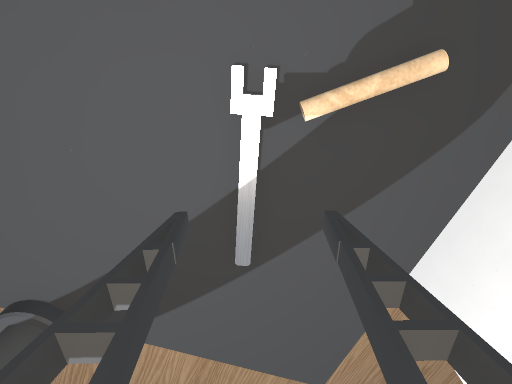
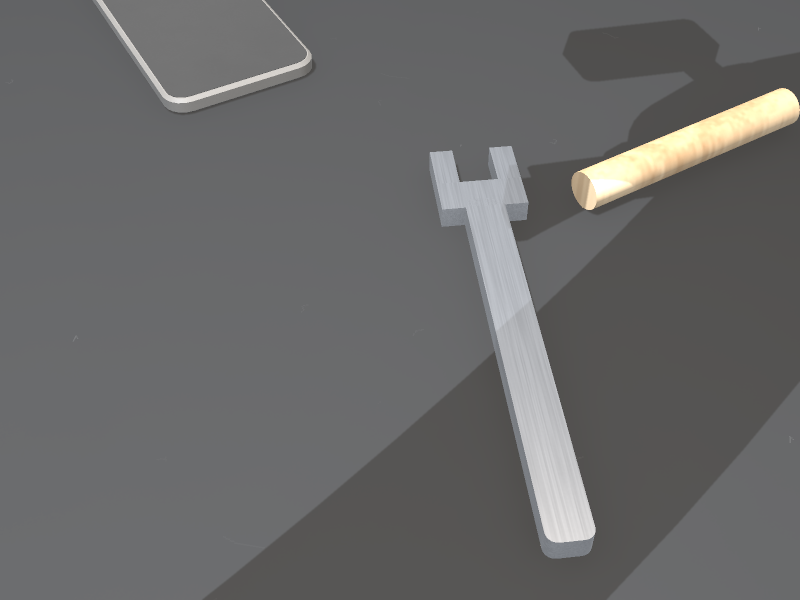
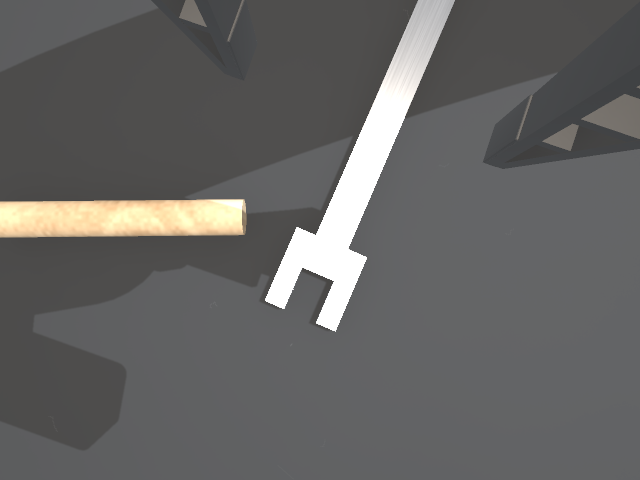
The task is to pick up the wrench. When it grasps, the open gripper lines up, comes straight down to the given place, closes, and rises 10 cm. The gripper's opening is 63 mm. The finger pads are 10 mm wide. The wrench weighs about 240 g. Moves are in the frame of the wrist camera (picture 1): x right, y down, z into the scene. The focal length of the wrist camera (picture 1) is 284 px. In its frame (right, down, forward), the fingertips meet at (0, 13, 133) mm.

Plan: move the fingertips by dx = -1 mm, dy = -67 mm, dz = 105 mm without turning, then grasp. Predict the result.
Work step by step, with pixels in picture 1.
Open fingertips: (217, 127) and (292, 127)
Their height above the table: 4 mm
Way in: clear.
The fingers overlap it by 5 mm from their tips.
Width at the pads: 16 mm
Once gripped, the pads press on it about 5° from head-on.
Weight: about 240 g
Center of mass: (248, 170), 38 mm horizontally from the middle of where it's gripped
The pads can hold that.
Answer: It's held firmly, and lifts cleanly.
